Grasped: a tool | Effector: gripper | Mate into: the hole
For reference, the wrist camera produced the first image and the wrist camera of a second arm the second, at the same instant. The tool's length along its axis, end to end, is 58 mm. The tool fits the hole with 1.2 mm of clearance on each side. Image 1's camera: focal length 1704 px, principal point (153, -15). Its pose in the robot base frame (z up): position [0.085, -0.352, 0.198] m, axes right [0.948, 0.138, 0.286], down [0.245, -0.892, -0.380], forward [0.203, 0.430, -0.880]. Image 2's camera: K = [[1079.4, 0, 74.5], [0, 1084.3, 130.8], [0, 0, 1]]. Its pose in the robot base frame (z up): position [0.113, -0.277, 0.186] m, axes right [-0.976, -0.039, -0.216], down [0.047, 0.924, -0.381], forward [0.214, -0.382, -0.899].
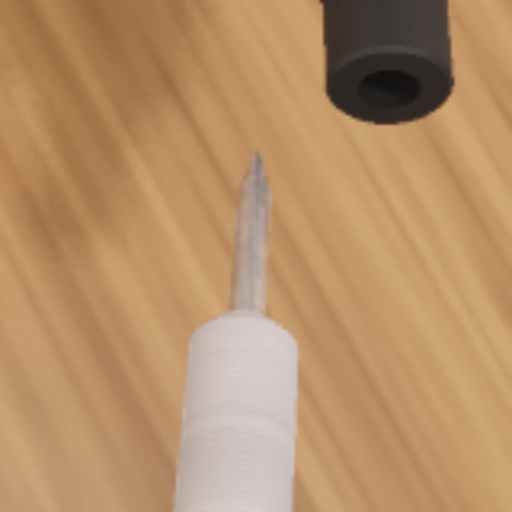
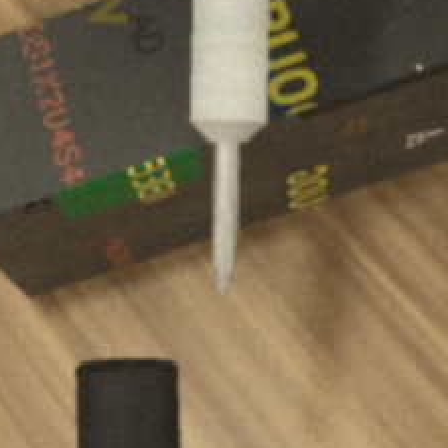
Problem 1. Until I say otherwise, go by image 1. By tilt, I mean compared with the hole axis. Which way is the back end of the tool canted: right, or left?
It's canted left.

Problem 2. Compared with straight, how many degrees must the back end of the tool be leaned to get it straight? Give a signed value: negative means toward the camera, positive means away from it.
+5.0°

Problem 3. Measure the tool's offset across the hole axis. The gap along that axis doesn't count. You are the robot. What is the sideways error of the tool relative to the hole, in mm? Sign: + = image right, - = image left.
-10.6 mm

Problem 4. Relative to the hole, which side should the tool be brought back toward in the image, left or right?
Right

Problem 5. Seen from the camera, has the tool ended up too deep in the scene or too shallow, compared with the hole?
Too deep

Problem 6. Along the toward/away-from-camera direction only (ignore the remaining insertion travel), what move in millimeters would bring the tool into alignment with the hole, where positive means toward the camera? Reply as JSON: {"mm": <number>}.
{"mm": 0.7}
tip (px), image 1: (257, 153)
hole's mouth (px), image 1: (389, 89)
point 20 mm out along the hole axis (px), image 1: (399, 304)
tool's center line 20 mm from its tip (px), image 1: (242, 367)
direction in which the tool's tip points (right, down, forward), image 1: [0.10, -0.69, 0.72]
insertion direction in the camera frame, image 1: [0.05, -0.75, 0.66]
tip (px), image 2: (223, 300)
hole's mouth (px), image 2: (126, 362)
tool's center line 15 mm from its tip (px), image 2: (226, 155)
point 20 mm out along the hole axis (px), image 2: (121, 164)
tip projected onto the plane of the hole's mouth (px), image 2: (225, 358)
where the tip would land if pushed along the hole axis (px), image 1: (258, 95)

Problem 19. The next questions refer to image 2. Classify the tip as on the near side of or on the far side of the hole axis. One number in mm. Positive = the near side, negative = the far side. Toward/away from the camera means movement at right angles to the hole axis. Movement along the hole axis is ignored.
-3.5

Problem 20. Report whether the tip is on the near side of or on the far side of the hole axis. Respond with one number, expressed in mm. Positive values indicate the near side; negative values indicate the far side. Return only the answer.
-3.5
